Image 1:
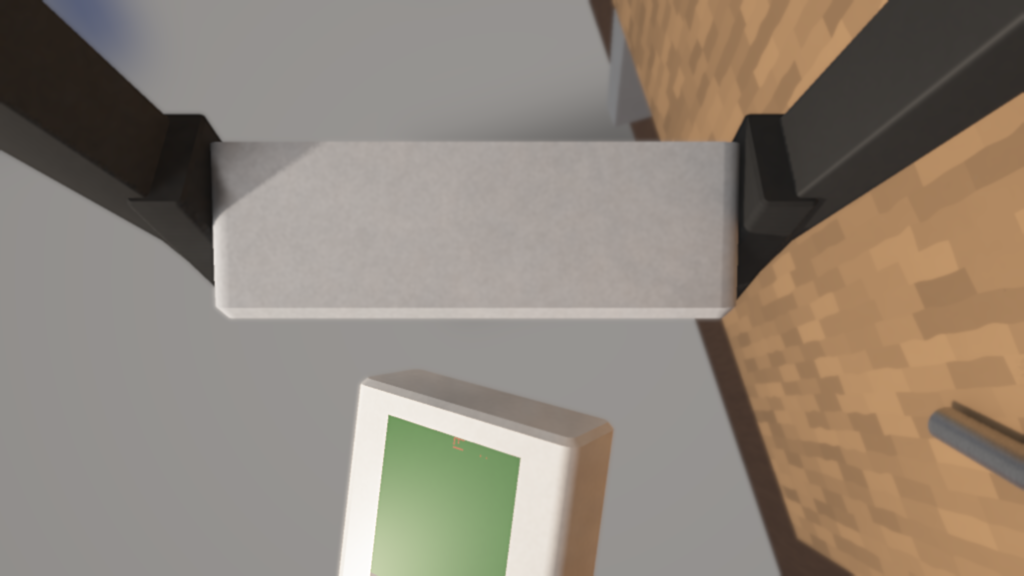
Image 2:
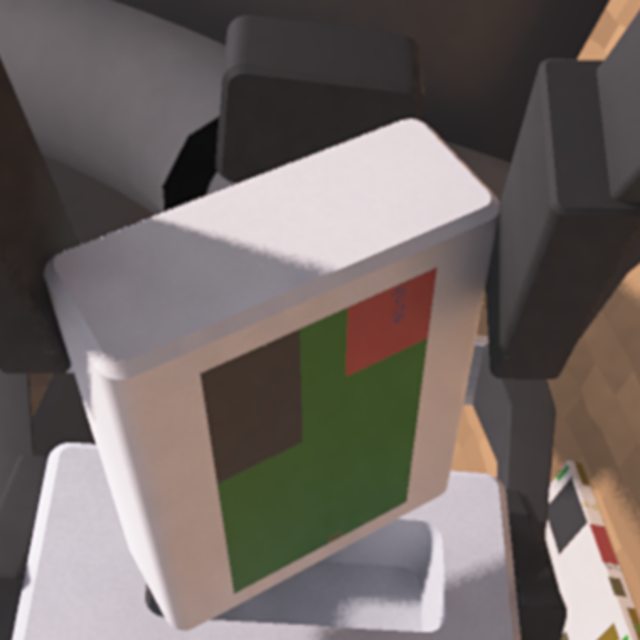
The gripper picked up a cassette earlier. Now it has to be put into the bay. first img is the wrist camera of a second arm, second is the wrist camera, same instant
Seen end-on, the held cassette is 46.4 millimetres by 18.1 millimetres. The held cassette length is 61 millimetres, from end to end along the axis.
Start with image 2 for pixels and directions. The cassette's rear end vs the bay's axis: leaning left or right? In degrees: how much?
7 degrees left
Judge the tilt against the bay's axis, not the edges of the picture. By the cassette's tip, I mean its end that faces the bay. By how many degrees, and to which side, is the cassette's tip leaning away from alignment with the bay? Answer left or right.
7 degrees, right
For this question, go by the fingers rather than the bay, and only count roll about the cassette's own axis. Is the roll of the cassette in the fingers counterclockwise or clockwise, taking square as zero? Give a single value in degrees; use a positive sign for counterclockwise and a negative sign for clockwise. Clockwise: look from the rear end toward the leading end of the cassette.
+31
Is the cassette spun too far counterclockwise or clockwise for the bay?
Counterclockwise
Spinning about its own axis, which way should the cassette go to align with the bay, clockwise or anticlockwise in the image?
It should go clockwise.
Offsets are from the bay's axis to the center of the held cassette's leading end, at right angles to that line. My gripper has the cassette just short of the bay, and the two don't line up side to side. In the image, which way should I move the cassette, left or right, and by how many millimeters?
Right, 2.9 mm
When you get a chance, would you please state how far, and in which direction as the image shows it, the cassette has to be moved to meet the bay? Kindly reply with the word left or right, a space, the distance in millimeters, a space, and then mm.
right 2.9 mm
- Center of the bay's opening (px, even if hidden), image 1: (498, 304)
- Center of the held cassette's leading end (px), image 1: (482, 398)
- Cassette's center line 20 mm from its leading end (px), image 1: (469, 504)
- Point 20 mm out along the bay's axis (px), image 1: (498, 412)
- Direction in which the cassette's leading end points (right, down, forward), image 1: [0.12, -0.99, -0.06]
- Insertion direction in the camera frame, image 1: [0.00, -1.00, -0.06]
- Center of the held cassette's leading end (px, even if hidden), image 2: (292, 514)
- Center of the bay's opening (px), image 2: (299, 566)
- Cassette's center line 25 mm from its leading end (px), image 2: (288, 422)
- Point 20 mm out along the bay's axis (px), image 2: (314, 508)
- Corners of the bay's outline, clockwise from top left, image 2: (156, 502), (440, 521), (447, 632), (142, 616)
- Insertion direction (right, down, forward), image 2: [-0.16, 0.60, 0.79]
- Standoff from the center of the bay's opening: 17.2 mm
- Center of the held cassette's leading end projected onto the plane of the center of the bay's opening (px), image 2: (281, 564)
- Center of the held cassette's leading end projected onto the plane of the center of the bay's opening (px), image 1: (482, 304)
